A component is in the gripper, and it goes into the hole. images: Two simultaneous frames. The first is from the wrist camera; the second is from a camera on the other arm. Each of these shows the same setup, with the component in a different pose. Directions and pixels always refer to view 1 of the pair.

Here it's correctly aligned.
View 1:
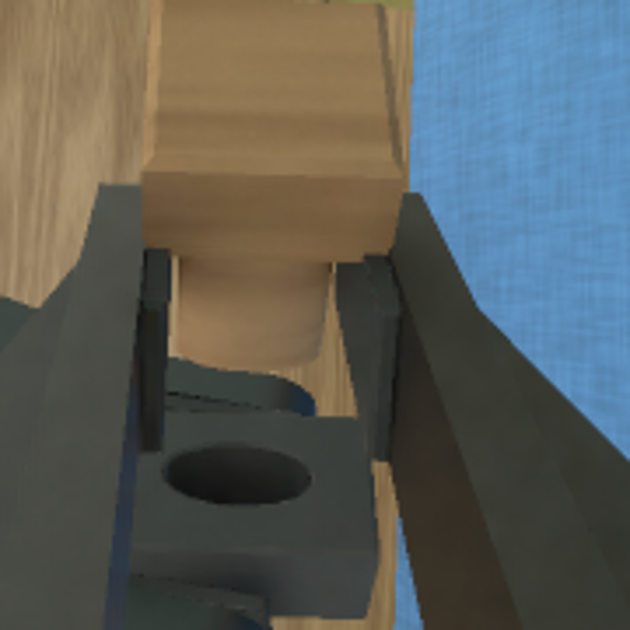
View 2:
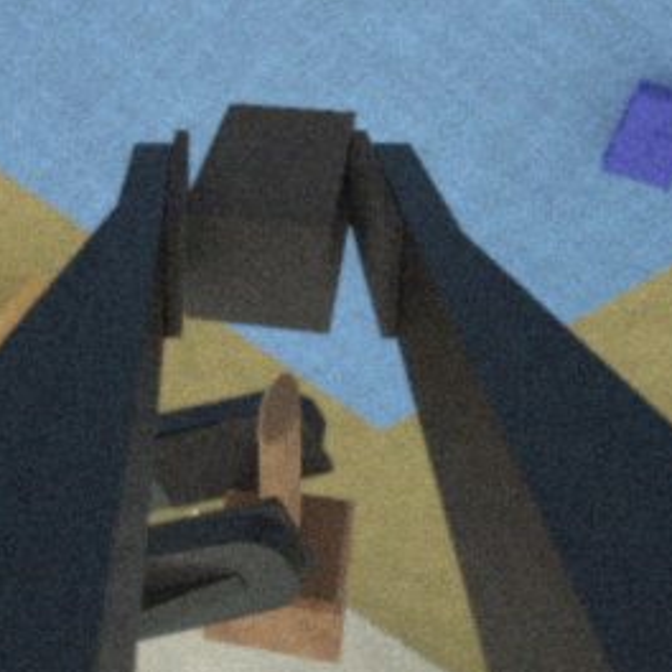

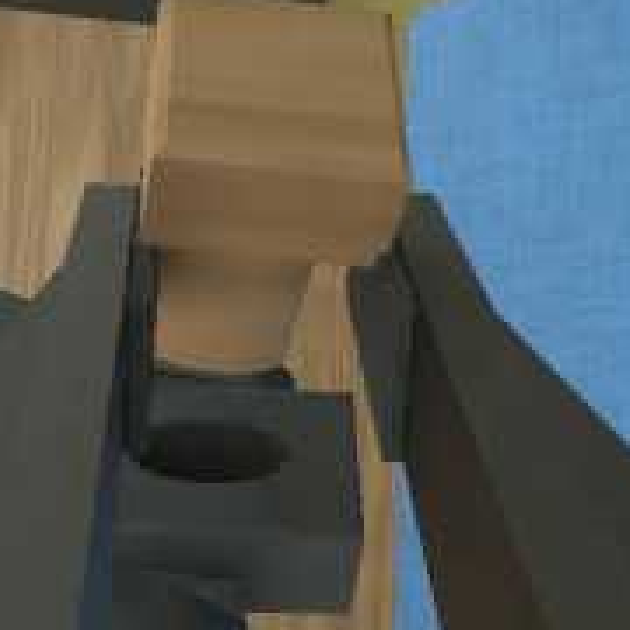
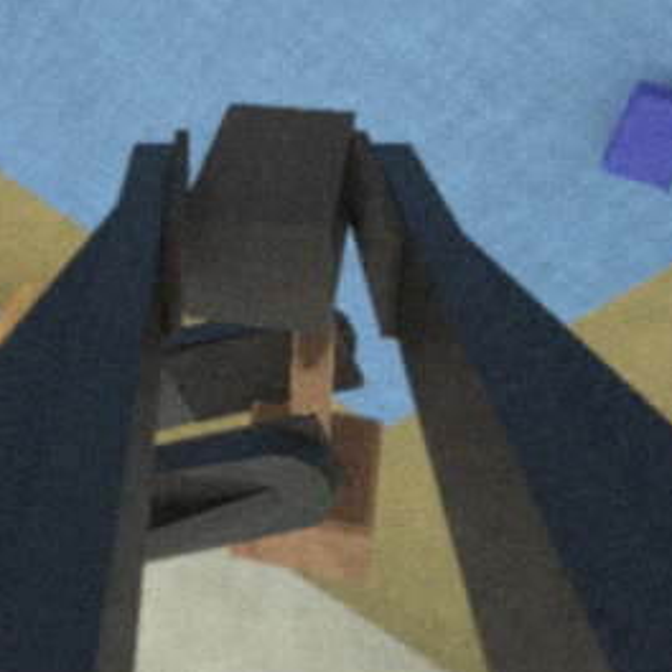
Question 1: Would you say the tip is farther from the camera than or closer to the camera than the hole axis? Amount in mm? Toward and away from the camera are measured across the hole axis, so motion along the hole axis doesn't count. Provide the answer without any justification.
5 mm farther

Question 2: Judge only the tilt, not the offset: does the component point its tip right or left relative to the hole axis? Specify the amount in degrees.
6.5 degrees left

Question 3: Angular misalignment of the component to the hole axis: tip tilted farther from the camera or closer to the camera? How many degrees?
1.7 degrees farther
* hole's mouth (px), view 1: [209, 449]
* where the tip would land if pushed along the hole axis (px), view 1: [211, 411]
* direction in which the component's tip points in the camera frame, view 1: [-0.12, 0.72, 0.68]
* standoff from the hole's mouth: 10 mm

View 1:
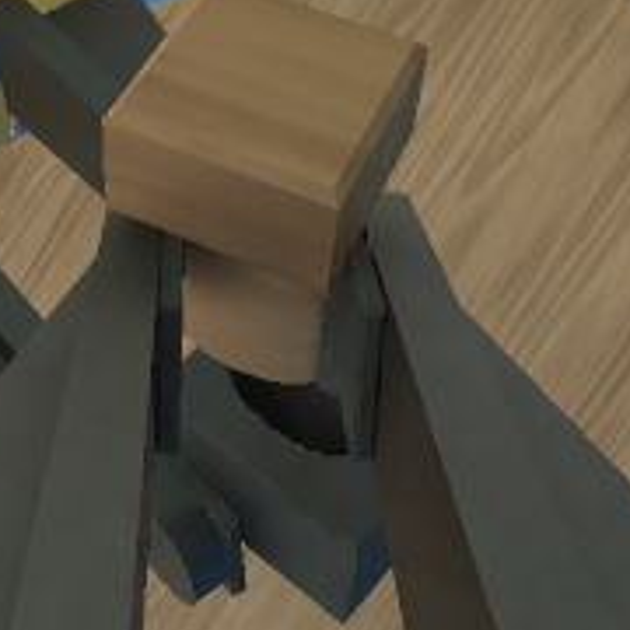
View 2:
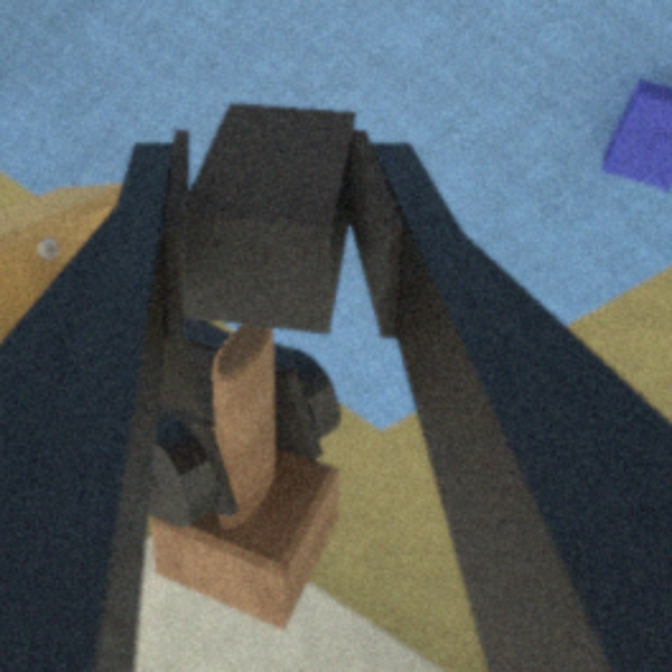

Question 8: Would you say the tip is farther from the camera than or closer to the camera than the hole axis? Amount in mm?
2 mm closer

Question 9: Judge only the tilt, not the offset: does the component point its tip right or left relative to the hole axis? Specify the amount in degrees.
0.0 degrees

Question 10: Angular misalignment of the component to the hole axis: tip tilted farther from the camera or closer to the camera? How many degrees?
0.0 degrees
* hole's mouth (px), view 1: [293, 402]
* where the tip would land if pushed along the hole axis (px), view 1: [243, 408]
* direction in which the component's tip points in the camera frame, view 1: [-0.01, 0.72, 0.70]
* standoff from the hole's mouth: 10 mm

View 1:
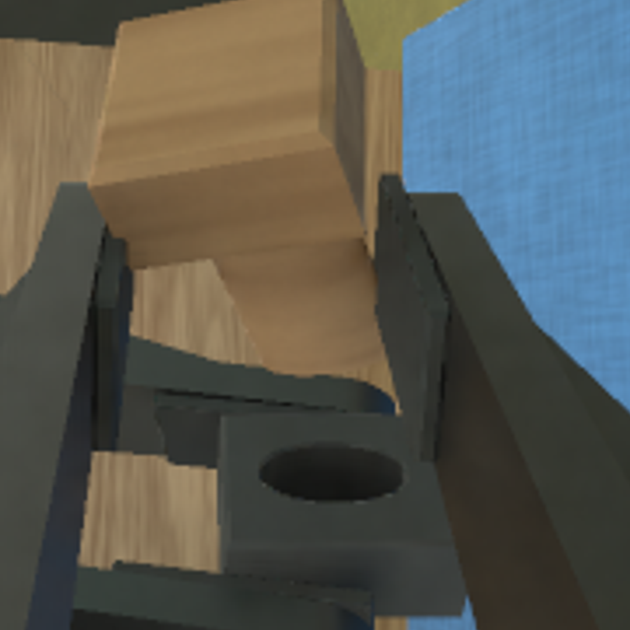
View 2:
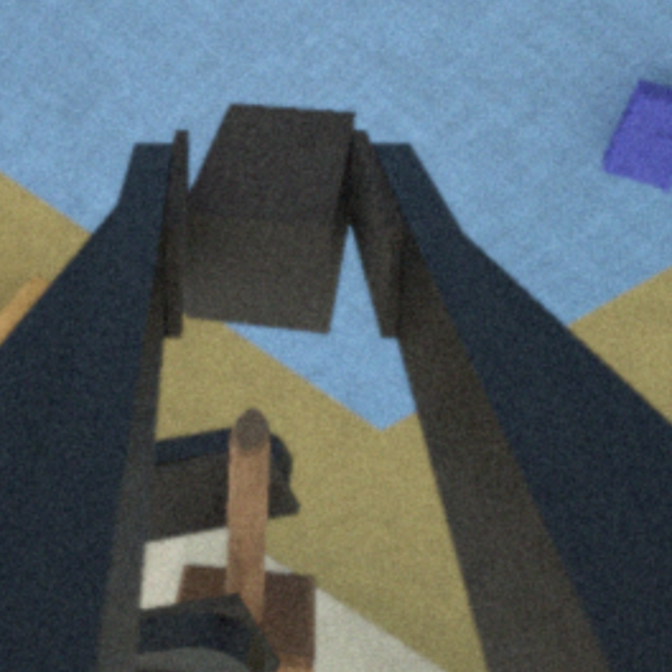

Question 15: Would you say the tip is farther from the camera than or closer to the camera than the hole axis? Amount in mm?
4 mm closer

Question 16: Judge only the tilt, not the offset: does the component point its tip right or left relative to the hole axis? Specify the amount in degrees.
18.9 degrees right
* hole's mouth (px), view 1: [333, 471]
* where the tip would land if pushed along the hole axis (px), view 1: [312, 500]
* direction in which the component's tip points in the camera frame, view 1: [0.32, 0.72, 0.61]
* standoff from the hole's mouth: 26 mm

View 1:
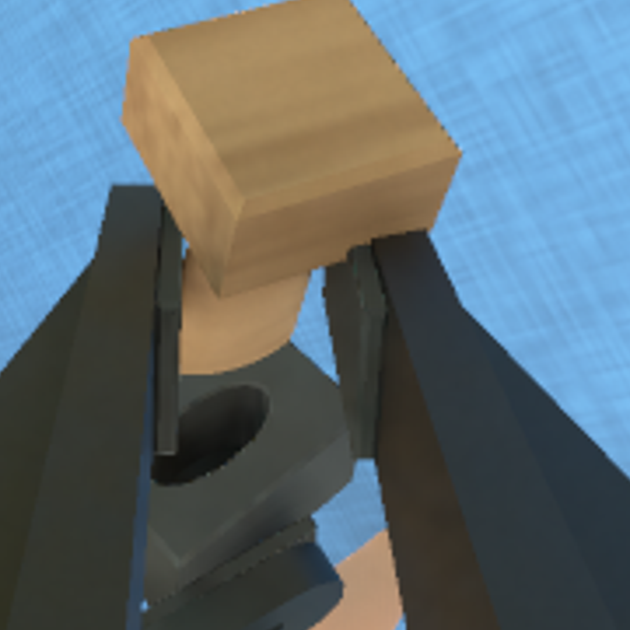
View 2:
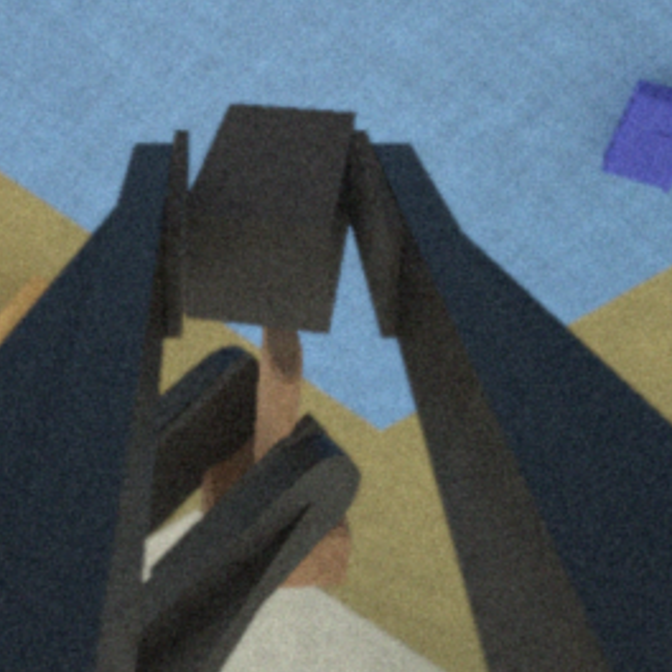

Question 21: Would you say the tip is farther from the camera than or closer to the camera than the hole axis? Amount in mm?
2 mm farther

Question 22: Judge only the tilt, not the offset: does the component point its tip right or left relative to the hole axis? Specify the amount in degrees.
4.1 degrees left

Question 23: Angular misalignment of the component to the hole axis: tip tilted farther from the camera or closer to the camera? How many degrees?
1.3 degrees farther
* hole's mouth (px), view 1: [209, 432]
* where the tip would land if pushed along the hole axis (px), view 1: [221, 421]
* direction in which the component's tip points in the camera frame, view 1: [-0.10, 0.68, 0.73]
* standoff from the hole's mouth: 14 mm

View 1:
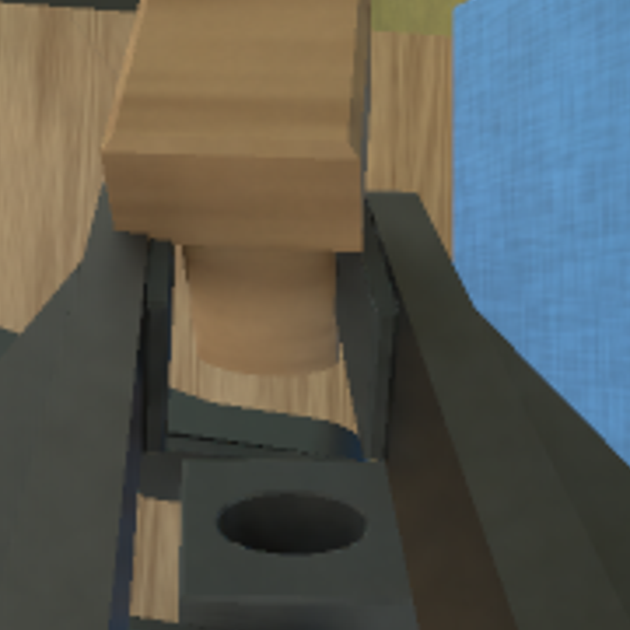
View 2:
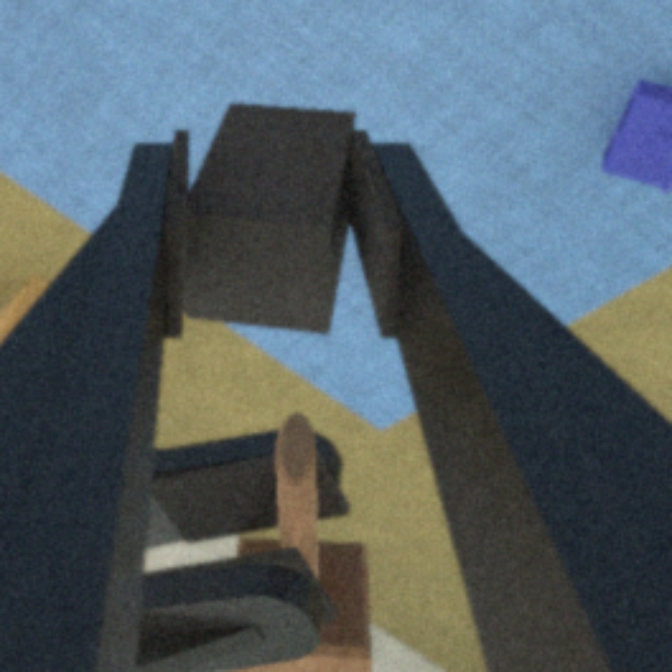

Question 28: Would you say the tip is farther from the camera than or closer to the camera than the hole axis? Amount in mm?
3 mm farther

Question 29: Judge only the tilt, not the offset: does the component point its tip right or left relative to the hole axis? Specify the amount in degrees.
4.3 degrees right

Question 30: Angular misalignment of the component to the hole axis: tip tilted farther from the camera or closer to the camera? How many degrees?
1.8 degrees closer
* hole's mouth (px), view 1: [292, 522]
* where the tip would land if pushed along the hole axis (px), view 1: [263, 499]
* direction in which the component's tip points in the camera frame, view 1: [0.10, 0.75, 0.65]
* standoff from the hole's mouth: 28 mm
